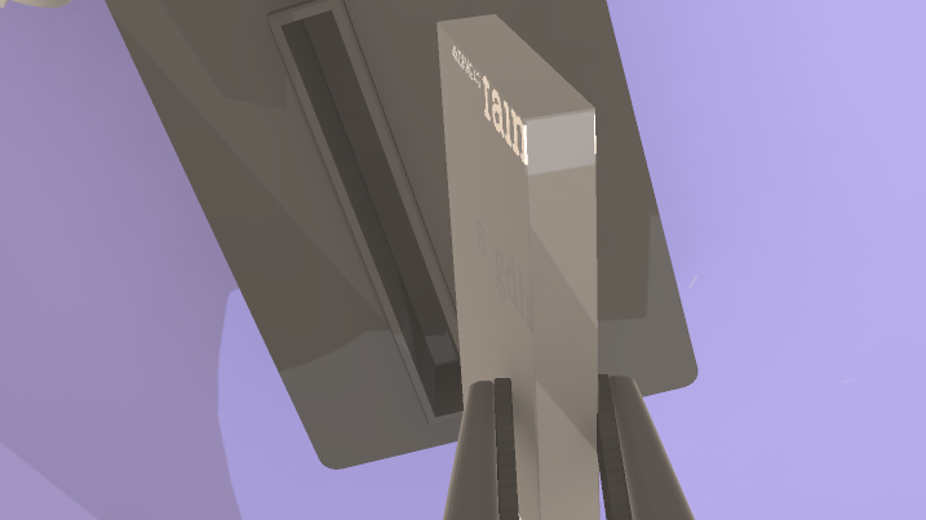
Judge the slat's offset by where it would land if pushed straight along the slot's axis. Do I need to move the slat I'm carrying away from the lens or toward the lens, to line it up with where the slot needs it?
I need to move it away from the lens.
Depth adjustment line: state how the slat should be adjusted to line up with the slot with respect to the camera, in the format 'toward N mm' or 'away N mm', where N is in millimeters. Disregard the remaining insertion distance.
away 8 mm
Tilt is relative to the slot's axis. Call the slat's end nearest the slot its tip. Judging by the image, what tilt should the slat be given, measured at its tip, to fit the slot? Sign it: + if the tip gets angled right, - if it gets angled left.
13.4°
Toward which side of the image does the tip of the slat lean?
Left
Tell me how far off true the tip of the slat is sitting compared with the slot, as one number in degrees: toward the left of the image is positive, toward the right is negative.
13.4°
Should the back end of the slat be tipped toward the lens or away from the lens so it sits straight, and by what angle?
Away from the lens, 6.3°
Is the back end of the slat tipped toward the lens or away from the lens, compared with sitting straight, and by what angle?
Toward the lens, 6.3°
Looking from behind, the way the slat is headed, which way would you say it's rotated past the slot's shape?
Clockwise.
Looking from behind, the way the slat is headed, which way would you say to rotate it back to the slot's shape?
Counterclockwise.
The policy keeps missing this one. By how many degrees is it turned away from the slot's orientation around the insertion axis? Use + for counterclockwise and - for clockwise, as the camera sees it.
-14.0°
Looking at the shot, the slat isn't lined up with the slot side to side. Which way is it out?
Right
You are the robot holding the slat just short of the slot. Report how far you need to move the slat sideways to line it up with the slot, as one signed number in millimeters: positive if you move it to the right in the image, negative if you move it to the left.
-13 mm
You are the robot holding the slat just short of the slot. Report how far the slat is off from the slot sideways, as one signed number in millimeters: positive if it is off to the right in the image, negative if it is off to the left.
+13 mm
